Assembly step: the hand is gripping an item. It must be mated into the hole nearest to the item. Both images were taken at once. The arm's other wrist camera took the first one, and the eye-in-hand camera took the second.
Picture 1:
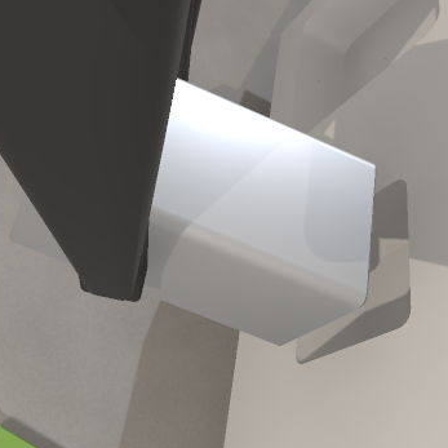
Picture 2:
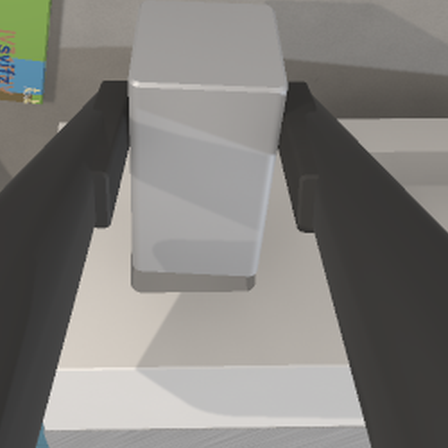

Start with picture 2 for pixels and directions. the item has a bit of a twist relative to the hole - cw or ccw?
cw

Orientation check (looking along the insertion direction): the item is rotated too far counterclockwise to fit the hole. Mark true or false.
False

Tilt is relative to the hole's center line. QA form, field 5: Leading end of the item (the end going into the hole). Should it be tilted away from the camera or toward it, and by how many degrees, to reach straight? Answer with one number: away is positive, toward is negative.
6°

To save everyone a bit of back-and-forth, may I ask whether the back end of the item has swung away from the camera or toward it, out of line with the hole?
Away

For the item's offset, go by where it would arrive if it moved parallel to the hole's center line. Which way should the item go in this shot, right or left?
It should go left.

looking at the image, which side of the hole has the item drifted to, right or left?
right

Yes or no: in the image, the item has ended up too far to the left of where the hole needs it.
No
